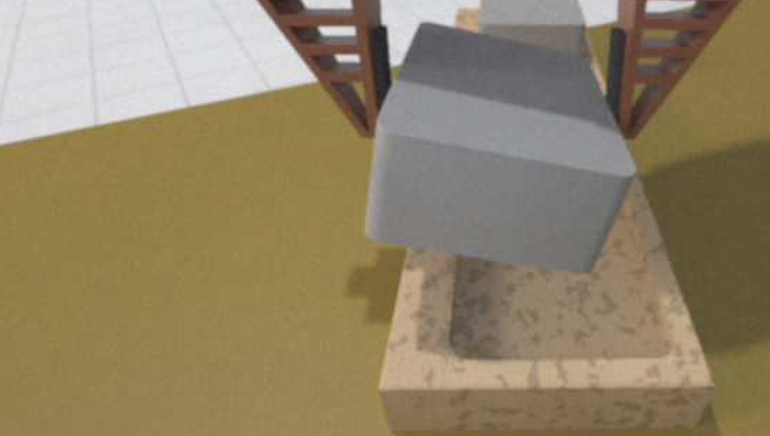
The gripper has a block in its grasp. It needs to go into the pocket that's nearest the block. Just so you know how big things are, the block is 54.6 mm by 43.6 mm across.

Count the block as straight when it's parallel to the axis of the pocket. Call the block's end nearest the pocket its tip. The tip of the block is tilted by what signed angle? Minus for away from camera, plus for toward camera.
+5°
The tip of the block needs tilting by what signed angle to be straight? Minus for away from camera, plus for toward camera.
-5°
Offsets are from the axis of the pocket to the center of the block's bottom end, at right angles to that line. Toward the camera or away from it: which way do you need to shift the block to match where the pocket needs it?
Toward
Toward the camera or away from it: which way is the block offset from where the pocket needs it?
Away
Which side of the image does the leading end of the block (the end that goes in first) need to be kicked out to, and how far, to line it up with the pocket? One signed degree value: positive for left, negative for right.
-12°
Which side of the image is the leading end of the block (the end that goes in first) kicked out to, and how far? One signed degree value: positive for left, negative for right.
12°
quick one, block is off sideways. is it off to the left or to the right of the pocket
to the left
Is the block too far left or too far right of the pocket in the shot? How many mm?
Left, 16.5 mm
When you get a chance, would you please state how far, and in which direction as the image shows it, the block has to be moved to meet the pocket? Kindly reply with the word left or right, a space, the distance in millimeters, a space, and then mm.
right 16.5 mm
